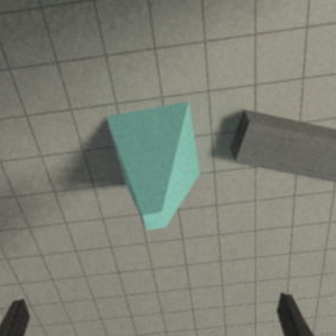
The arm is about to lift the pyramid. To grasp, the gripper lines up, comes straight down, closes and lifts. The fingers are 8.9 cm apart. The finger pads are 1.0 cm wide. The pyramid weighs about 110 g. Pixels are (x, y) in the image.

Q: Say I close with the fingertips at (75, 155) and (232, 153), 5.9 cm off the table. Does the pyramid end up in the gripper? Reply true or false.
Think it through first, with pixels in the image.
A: Way in: clear.
Between the pads: nothing. They close 0.5 cm to the side of it.
Answer: false
